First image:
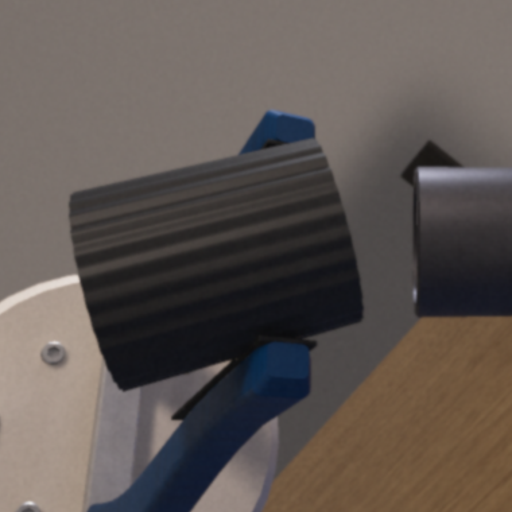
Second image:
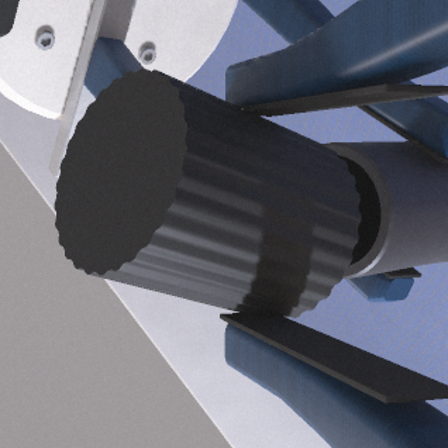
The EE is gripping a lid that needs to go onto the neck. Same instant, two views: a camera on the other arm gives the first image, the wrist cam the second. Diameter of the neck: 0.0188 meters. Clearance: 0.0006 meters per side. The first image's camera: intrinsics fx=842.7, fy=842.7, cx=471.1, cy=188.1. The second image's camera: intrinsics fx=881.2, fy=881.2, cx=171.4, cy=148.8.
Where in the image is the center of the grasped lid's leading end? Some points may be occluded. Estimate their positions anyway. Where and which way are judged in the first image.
x=336, y=230
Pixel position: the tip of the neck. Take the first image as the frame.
x=414, y=242
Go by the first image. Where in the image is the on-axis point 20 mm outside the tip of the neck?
x=252, y=243
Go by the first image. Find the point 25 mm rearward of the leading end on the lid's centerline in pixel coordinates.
x=128, y=284
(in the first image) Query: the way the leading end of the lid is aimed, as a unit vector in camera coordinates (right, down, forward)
[0.93, -0.24, 0.29]
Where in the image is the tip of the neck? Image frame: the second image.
x=333, y=210
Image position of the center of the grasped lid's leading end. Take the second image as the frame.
x=287, y=228
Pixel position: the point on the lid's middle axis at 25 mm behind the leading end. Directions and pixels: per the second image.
x=137, y=176
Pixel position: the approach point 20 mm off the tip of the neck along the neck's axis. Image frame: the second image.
x=231, y=221
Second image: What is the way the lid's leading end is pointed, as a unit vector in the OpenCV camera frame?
[0.75, 0.29, 0.59]
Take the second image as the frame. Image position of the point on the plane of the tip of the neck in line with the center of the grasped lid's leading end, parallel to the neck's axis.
x=333, y=223
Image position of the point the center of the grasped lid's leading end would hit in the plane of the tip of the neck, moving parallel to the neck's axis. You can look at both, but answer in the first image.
x=414, y=229
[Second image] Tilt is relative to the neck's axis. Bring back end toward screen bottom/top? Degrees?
Toward screen bottom, 17.9°
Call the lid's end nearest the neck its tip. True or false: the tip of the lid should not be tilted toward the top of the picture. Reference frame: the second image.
False
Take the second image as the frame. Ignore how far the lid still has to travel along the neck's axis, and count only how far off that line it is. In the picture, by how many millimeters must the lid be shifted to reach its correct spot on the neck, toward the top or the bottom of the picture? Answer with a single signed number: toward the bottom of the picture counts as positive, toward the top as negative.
-1.7 mm
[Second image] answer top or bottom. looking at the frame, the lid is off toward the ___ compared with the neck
bottom
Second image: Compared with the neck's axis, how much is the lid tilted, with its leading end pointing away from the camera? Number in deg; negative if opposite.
-1.2
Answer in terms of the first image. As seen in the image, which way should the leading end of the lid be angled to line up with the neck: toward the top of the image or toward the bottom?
bottom
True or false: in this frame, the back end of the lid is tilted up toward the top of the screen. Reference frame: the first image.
False
